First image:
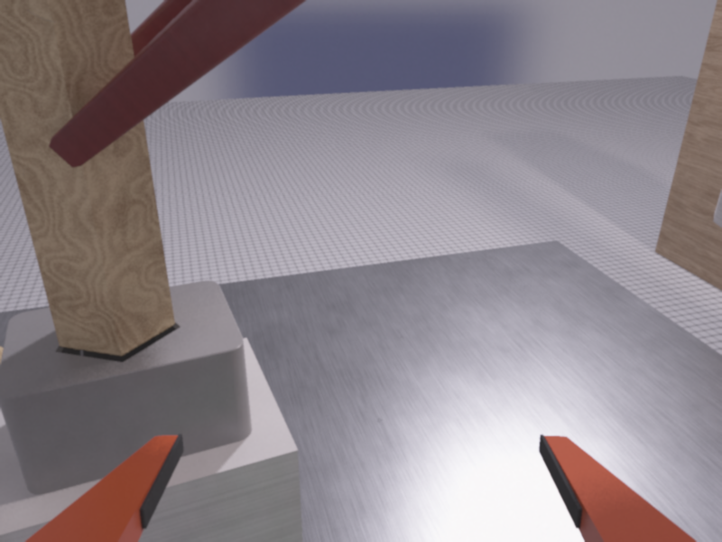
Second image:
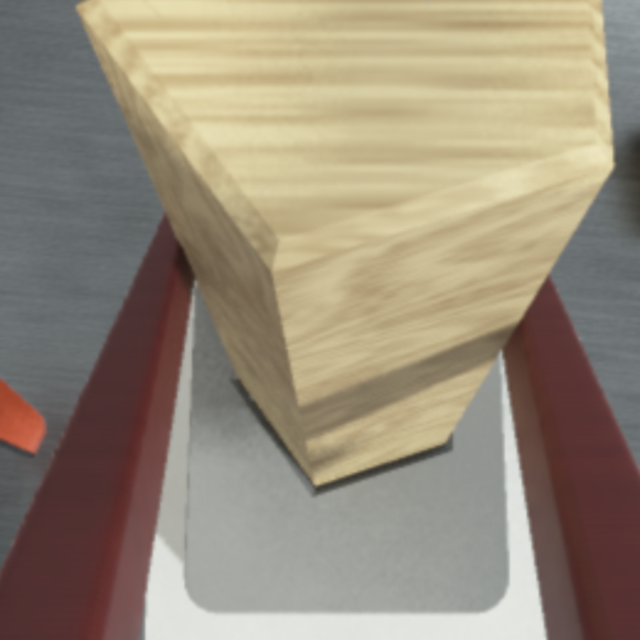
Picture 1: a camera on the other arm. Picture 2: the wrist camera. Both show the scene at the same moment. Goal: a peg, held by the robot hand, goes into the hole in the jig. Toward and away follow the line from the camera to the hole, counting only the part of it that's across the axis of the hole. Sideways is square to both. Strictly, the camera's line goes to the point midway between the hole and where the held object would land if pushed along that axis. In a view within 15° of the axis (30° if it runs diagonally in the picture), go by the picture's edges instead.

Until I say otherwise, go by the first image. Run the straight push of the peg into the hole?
Yes. It's lined up and straight, so push it straight in.
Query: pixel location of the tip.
[118, 329]
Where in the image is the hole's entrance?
[118, 329]
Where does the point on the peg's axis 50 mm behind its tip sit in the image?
[85, 168]
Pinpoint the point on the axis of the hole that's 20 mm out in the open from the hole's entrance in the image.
[106, 270]
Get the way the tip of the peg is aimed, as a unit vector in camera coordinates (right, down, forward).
[-0.01, 0.89, 0.45]
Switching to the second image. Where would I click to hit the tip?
[350, 377]
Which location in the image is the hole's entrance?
[351, 377]
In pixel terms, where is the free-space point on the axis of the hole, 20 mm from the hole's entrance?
[352, 348]
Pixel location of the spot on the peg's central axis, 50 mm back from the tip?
[354, 286]
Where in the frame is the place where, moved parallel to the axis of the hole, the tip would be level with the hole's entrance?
[350, 377]
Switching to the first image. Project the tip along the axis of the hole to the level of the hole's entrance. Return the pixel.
[118, 329]
